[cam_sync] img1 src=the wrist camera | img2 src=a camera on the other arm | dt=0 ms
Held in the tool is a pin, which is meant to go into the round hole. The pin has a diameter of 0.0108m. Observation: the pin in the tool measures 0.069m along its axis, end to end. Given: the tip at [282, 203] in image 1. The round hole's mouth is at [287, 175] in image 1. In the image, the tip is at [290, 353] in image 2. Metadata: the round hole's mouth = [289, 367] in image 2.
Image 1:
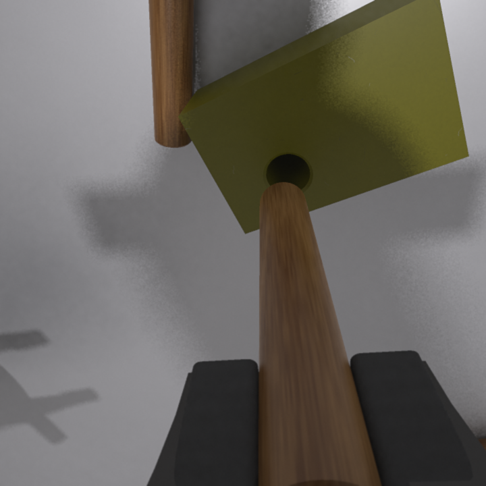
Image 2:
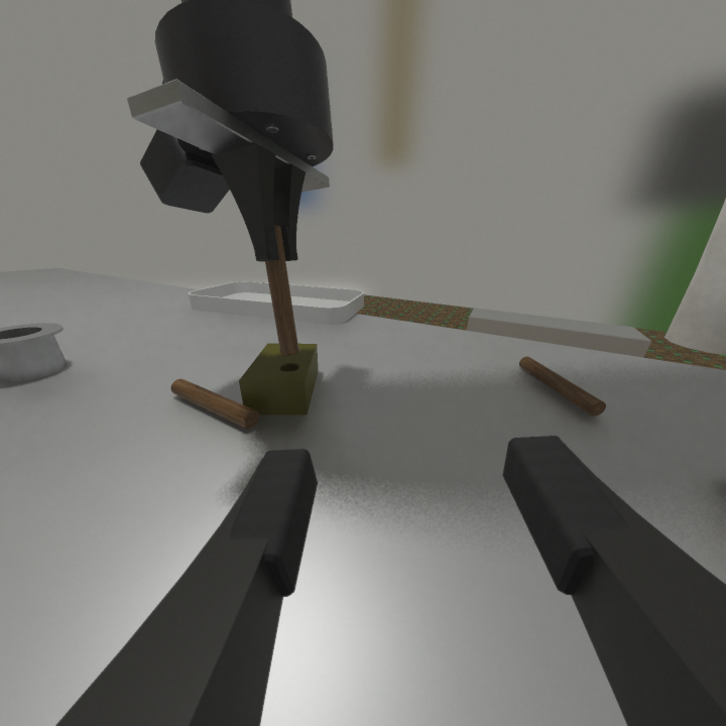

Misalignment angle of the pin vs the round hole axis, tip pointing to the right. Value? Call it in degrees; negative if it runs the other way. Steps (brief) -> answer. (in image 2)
Tip at [290, 353]
50 mm back along its center line: [275, 264]
If it were straight, that would be at [281, 265]
The difference has a component of 5.9 px to the left
At about 1.95 px/mm, that's 5.9 / 1.95 = 3.0 mm
Its rear end leans asin(3.0 / 50) = 3° that way, so its tip points to the right
Answer: 3

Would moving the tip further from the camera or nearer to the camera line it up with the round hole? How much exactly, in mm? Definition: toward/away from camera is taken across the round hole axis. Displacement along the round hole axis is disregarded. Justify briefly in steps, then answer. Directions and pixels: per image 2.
Image 2: tip at [290, 353], round hole at [289, 367]
Image 1: tip at [282, 203], round hole at [287, 175]
Let g be the gap along the axis, d the offset away from image 2's camera, and s the offset to the right in image 2
s ≈ 1.0 mm
In image 2 it looks 8.3 mm out along the axis: 0.9 g + 0.43 d = 8.3
In image 1 it looks -1.1 mm across the axis (right is positive): 0.79 d + 0.61 s = -1.1
Solving: g = 10.3 mm, d = -2.2 mm
Answer: further, 2.2 mm

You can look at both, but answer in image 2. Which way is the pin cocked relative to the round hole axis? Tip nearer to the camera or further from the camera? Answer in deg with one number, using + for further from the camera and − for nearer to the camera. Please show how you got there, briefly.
If it were straight, the pin would be seen about 68° from end-on
It's seen about 75° from end-on
Its rear end leans 75 - 68 = 7° further from the camera, so its tip points nearer to the camera
Answer: -7
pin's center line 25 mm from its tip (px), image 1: [289, 256]
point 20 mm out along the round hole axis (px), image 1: [286, 218]
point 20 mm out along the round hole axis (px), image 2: [286, 336]
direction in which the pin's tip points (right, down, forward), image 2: [0.07, 0.95, 0.31]
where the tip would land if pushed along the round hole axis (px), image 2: [291, 368]
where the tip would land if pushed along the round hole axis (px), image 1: [283, 183]

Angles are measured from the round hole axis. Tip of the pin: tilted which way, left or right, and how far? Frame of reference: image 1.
4° to the left

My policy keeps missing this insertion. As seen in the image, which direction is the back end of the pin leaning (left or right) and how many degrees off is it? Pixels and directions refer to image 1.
Right, 4 degrees

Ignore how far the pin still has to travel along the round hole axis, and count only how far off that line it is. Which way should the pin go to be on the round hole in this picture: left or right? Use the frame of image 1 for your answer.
right

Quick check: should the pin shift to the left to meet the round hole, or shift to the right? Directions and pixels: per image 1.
It should shift to the right.
